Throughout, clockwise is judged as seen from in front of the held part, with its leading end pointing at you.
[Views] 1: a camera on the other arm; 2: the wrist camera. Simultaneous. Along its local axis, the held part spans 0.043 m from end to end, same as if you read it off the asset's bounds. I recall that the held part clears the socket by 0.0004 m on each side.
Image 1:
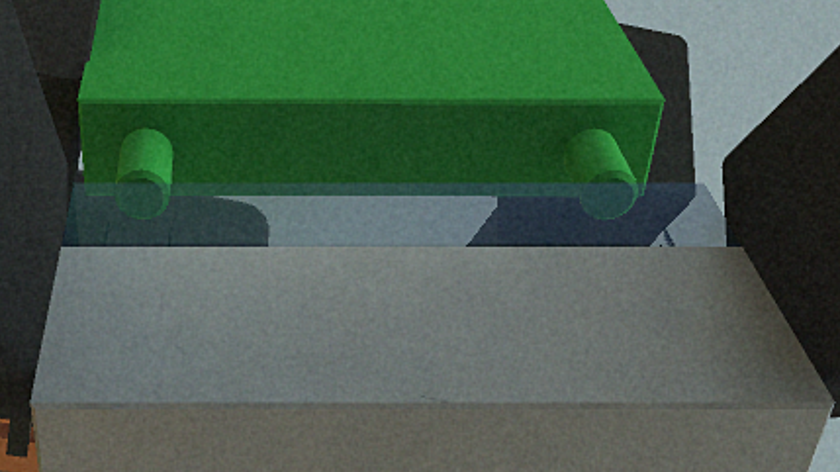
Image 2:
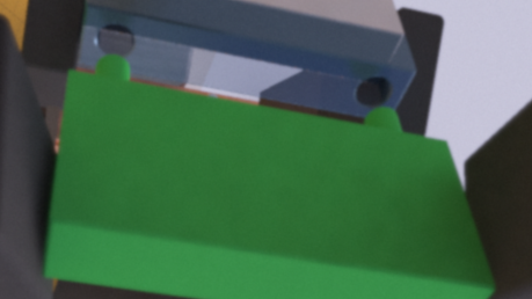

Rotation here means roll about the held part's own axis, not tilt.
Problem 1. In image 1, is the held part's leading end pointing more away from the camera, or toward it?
toward
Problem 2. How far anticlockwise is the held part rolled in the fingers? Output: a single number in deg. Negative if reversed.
+12
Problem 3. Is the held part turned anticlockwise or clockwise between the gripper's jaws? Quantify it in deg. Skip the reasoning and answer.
12° anticlockwise
